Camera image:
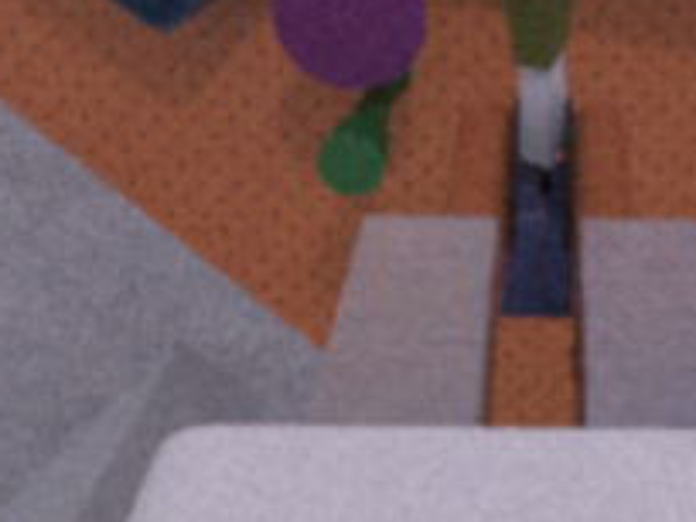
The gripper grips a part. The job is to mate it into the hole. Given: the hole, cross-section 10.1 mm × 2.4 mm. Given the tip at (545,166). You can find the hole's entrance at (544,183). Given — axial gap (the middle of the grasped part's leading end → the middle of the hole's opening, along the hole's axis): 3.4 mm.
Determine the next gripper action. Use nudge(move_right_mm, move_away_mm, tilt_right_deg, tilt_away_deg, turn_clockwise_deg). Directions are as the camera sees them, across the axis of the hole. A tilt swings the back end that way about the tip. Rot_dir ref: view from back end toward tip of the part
nudge(0.0, -1.9, 2, 5, -21)
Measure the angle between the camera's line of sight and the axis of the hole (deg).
50°
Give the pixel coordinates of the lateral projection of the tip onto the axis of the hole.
(545,172)
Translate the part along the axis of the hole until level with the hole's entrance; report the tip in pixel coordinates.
(545,178)
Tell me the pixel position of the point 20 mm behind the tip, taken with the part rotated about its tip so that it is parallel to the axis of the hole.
(546,92)
